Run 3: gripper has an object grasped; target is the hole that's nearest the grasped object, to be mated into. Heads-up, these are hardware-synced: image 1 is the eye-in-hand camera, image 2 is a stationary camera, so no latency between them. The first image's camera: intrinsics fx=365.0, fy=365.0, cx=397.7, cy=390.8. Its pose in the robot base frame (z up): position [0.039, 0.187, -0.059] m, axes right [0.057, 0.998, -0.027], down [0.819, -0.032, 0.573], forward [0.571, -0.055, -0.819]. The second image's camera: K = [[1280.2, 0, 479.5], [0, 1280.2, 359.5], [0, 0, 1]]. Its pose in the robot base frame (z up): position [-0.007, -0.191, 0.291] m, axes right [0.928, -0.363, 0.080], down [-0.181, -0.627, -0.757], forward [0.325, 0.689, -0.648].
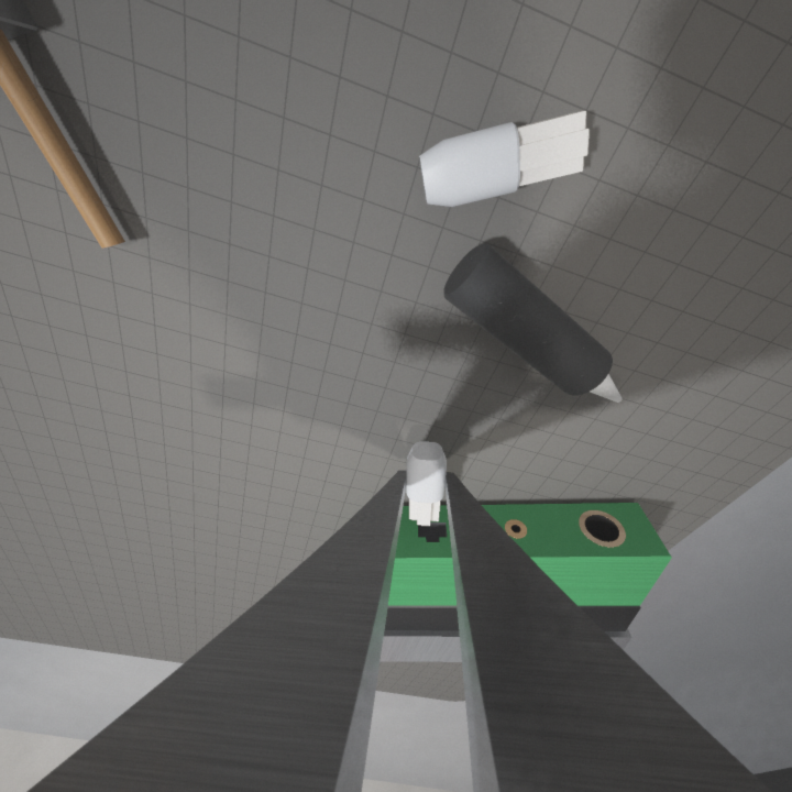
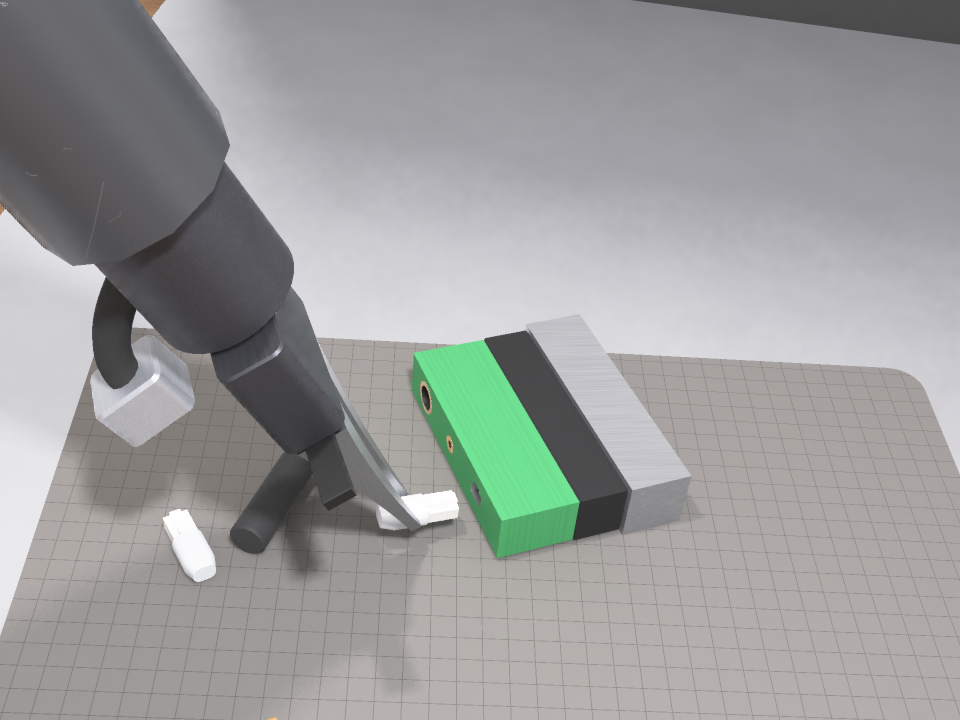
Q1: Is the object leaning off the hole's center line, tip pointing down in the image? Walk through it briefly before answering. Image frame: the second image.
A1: Tip at (454, 503)
30 mm back along its center line: (393, 514)
If it were straight, that would be at (394, 518)
The difference has a component of 3.9 px up in the image
At about 2.16 px/mm, that's 3.9 / 2.16 = 1.8 mm
Its tail end leans asin(1.8 / 30) = 3° that way, so its tip points down in the image
Answer: Yes
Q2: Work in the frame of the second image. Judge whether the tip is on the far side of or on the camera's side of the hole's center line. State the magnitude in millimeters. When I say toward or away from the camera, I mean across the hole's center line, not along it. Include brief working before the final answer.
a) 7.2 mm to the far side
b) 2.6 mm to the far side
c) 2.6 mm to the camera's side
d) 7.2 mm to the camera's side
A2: The second image: tip at (454, 503), hole at (475, 494)
The first image: tip at (424, 513), hole at (432, 529)
Let g be the gap along the axis, d the offset away from the second image's camera, and s the offset downward in the second image
s ≈ 2.1 mm
In the second image it looks 10.7 mm out along the axis: 0.95 g + 0.3 d = 10.7
In the first image it looks -3.3 mm across the axis (right is positive): 0.62 d - 0.79 s = -3.3
Solving: g = 12.1 mm, d = -2.6 mm
Answer: c
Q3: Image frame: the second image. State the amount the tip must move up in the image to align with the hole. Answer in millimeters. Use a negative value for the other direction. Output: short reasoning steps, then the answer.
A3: Tip at (454, 503), hole at (475, 494)
Gap along the axis ≈ 12.0 mm
Pushed straight in, it lands at (478, 498)
Its miss has a component of 4.5 px down in the image
Scale that way ≈ 2.11 px/mm
Offset = 4.5 / 2.11 = 2.1 mm
Answer: 2.1
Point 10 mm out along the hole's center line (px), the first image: (432, 515)
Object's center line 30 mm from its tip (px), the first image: (426, 464)
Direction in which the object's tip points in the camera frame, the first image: [0.01, 0.80, 0.61]
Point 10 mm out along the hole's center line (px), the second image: (456, 498)
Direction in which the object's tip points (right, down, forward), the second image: [0.94, -0.12, 0.32]
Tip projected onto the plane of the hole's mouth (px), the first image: (424, 531)
